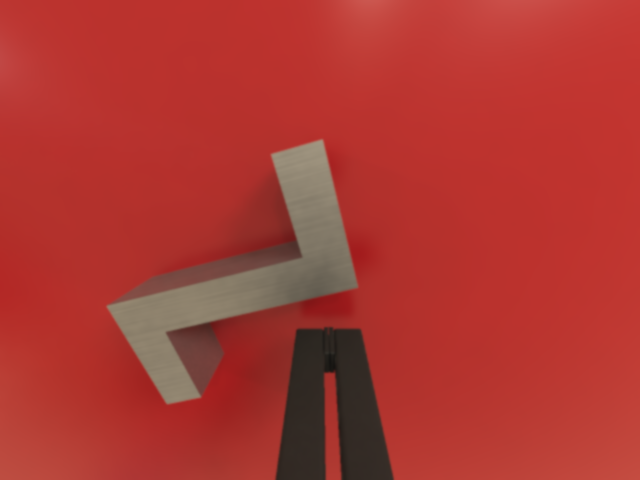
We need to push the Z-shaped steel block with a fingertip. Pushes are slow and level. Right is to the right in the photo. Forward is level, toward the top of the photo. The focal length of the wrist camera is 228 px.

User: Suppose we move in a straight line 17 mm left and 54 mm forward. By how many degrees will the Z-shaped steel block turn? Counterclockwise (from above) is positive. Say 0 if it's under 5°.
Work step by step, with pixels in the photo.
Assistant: The push goes from (328, 335) to (290, 233).
In the photo, it goes mostly up.
The center of mass is at (241, 281).
The push's line passes right of the center of mass.
Pushing up, right of the center of mass, turns it counterclockwise.
Answer: 28
